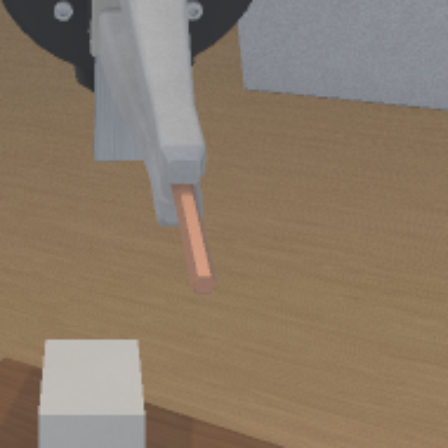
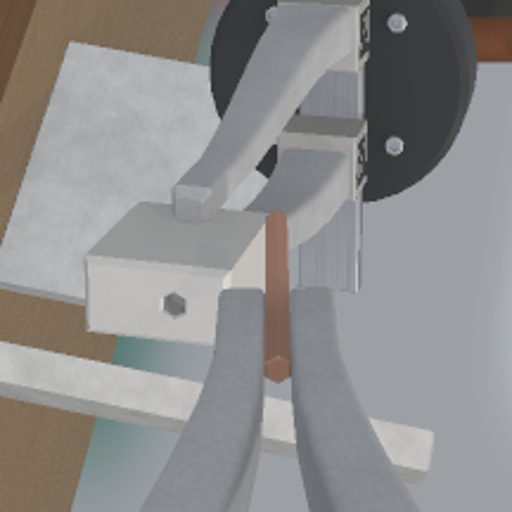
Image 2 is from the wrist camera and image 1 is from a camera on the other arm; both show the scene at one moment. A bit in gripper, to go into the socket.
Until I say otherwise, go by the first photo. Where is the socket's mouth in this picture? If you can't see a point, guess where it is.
(92, 396)
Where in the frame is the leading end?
(204, 286)
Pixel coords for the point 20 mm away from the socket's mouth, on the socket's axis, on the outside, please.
(92, 346)
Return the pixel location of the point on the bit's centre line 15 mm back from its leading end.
(192, 233)
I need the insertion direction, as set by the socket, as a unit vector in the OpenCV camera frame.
[0.00, 0.25, -0.97]
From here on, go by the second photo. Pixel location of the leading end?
(276, 220)
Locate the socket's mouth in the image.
(173, 305)
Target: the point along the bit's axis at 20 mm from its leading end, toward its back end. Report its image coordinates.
(277, 278)
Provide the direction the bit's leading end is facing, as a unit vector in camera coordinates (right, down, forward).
[-0.03, -0.24, 0.97]
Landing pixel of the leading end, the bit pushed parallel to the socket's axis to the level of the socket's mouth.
(277, 219)
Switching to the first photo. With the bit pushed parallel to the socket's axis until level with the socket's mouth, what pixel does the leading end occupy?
(204, 287)
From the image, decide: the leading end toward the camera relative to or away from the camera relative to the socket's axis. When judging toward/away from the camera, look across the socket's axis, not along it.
Toward
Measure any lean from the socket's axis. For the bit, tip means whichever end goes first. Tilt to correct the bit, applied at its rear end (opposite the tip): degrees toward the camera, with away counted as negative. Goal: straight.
-15°
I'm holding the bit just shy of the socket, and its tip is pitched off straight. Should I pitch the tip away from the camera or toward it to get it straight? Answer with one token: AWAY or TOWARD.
TOWARD
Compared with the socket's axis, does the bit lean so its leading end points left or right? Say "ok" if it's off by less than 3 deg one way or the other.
ok
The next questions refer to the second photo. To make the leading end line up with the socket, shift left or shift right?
Left
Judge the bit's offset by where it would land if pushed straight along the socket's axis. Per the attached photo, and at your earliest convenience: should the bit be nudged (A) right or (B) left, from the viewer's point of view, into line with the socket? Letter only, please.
B
